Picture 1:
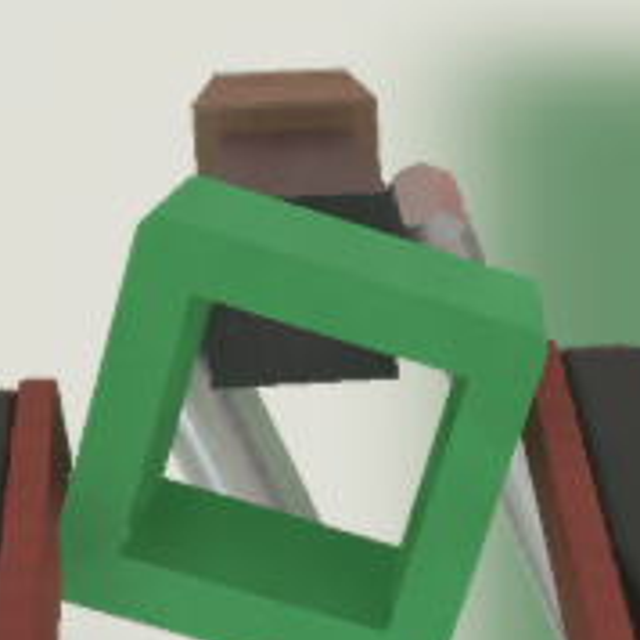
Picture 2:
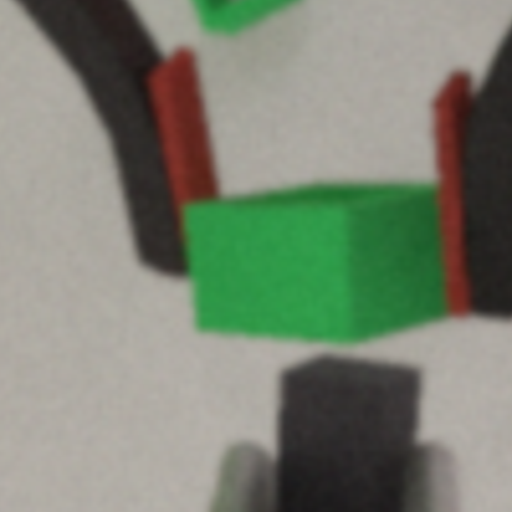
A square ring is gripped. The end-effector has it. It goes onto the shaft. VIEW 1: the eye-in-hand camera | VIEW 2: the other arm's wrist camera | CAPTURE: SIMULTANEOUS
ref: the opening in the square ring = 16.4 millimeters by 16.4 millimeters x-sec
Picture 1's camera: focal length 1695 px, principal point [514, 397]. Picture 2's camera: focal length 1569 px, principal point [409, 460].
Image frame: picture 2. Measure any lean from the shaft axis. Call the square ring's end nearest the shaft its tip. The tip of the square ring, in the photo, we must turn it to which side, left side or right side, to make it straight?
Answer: left

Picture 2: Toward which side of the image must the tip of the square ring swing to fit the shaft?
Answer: Left

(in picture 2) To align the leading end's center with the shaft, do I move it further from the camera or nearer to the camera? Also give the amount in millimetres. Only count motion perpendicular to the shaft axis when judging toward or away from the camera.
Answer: further, 5.9 mm

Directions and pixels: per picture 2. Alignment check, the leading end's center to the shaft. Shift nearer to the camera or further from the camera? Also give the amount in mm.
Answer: further, 5.9 mm

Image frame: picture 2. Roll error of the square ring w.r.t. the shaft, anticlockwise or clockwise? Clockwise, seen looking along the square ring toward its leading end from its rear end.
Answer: clockwise

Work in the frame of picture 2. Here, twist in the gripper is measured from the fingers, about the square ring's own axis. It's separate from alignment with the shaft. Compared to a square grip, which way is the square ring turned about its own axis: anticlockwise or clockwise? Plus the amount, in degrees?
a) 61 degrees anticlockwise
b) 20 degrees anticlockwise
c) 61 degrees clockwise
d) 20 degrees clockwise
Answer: d

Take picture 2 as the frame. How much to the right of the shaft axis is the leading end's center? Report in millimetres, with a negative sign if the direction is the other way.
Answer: -1.7
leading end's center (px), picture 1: [315, 399]
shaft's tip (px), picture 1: [300, 291]
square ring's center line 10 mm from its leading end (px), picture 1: [299, 446]
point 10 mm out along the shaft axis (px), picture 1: [302, 317]
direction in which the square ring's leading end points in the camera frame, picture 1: [-0.01, -0.28, 0.96]
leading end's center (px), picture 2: [341, 319]
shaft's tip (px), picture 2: [353, 368]
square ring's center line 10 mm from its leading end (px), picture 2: [335, 231]
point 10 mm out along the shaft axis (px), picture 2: [358, 284]
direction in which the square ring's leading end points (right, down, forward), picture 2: [0.06, 0.96, 0.26]
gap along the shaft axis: 6.8 mm
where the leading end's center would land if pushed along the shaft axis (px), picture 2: [338, 378]
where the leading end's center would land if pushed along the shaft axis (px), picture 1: [313, 377]
